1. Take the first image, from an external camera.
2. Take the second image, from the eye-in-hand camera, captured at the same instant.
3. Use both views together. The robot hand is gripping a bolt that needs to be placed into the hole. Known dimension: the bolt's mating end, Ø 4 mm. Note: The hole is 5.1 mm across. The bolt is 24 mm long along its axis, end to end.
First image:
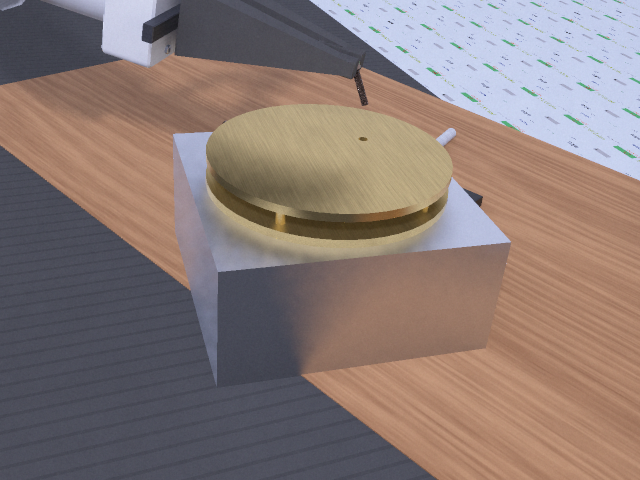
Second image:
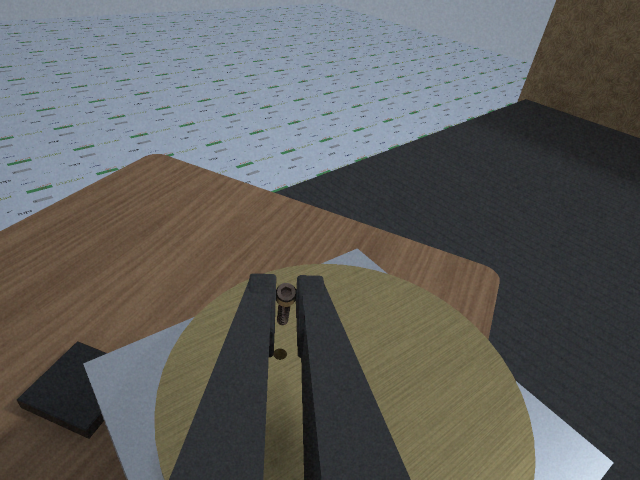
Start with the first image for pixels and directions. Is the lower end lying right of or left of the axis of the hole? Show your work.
Lower end at [365, 104], hole at [363, 139]
Gap along the axis ≈ 19.6 mm
Pushed straight in, it lands at [361, 138]
Its miss has a component of 1.7 px left
Scale that way ≈ 1.84 px/mm
Offset = 1.7 / 1.84 = 0.9 mm
=> Left
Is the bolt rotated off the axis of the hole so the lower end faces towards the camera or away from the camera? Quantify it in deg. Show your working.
Lower end at [365, 104]
10 mm back along its center line: [360, 87]
If it were straight, that would be at [367, 86]
The difference has a component of 0.5 px away from the camera
At about 0.69 px/mm, that's 0.5 / 0.69 = 0.7 mm
Its back end leans asin(0.7 / 10) = 4° that way, so its lower end points towards the camera
=> Towards, 4 degrees
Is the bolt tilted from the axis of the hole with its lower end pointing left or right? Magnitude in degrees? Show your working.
Lower end at [365, 104]
10 mm back along its center line: [360, 87]
If it were straight, that would be at [367, 86]
The difference has a component of 7.0 px left
At about 1.91 px/mm, that's 7.0 / 1.91 = 3.7 mm
Its back end leans asin(3.7 / 10) = 22° that way, so its lower end points right
=> Right, 22 degrees
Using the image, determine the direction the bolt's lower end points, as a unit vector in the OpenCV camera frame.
[0.29, 0.86, 0.41]
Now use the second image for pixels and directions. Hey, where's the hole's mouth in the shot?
[280, 354]
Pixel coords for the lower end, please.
[282, 320]
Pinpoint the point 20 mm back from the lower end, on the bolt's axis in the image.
[285, 297]
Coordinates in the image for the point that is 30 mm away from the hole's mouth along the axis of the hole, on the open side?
[284, 296]
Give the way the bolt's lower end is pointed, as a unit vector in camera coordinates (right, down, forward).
[-0.11, 0.51, 0.85]
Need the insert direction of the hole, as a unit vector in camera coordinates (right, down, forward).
[-0.10, 0.79, 0.60]
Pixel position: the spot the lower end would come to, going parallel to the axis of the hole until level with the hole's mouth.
[279, 356]
